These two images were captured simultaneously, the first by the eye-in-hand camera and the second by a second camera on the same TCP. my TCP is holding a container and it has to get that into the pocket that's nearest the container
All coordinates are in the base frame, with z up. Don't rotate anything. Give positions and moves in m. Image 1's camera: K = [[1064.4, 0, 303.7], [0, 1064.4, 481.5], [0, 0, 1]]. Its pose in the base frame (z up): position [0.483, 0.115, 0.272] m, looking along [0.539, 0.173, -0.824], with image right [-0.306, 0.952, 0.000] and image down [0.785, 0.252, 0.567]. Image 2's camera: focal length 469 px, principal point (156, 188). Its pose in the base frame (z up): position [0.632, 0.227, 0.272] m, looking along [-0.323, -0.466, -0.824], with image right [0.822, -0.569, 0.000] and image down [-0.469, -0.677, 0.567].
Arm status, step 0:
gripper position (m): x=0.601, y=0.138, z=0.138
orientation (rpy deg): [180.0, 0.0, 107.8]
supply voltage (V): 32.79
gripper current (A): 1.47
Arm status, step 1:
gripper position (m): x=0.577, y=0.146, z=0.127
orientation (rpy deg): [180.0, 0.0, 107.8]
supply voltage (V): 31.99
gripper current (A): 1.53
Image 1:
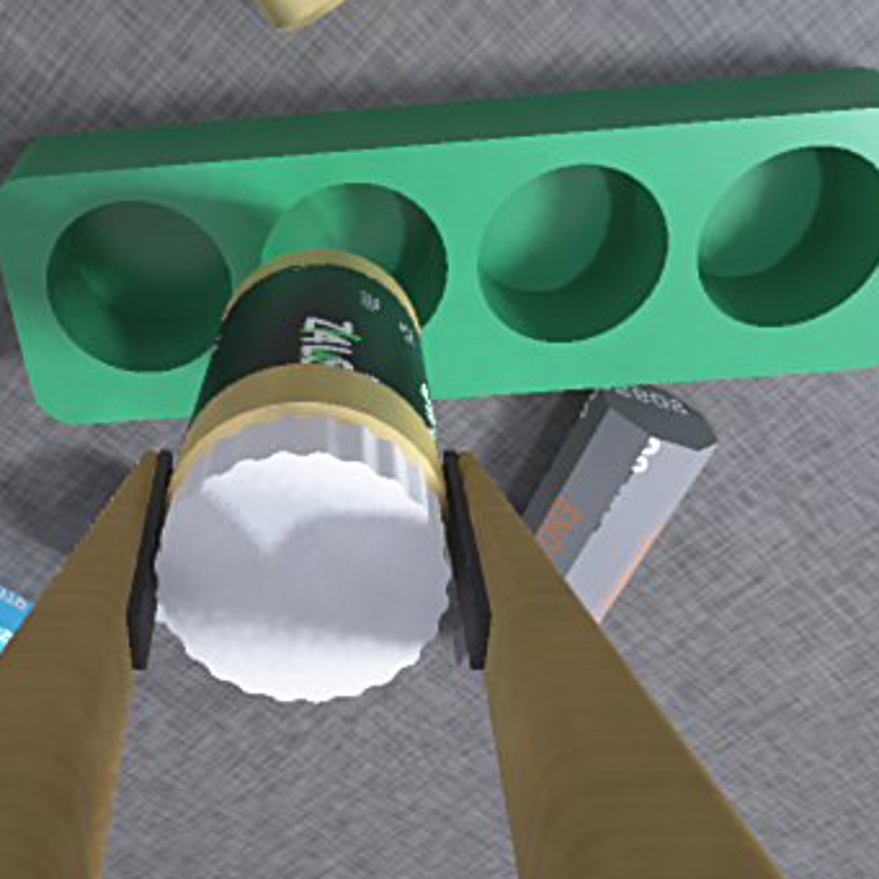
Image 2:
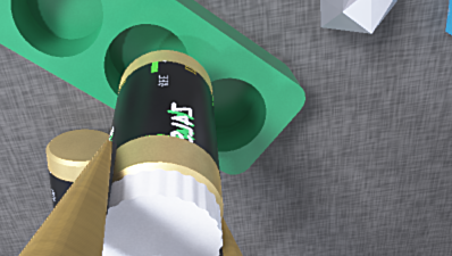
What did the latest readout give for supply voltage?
31.99 V
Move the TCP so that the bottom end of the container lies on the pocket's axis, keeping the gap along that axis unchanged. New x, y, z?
x=0.570, y=0.153, z=0.127
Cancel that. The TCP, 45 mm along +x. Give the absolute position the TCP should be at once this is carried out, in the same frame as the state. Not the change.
x=0.622, y=0.146, z=0.127
